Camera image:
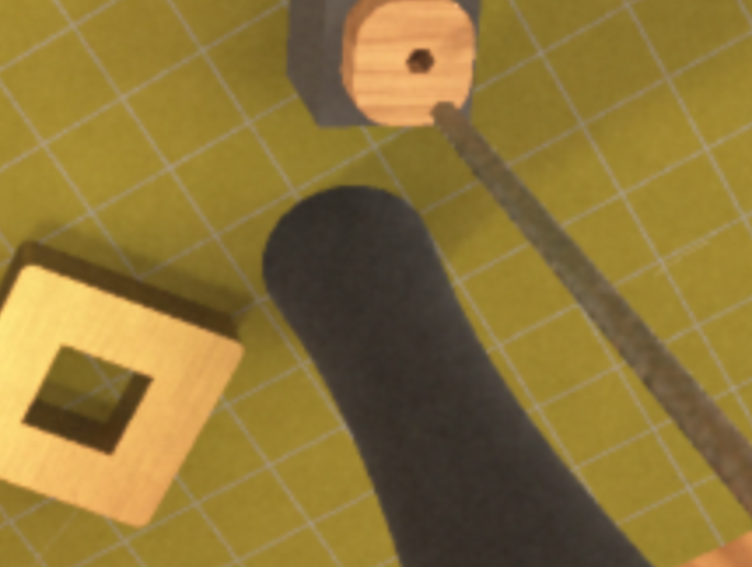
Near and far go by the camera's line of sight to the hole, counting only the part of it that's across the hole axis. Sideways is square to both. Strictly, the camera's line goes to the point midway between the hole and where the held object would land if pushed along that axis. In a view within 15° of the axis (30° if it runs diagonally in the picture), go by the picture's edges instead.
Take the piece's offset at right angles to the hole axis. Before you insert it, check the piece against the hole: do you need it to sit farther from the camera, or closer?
Closer
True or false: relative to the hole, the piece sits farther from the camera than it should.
True
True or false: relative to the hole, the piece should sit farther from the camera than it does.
False
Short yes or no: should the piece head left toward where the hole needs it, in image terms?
No
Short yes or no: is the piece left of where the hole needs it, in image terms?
Yes
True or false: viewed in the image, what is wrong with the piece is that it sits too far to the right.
False
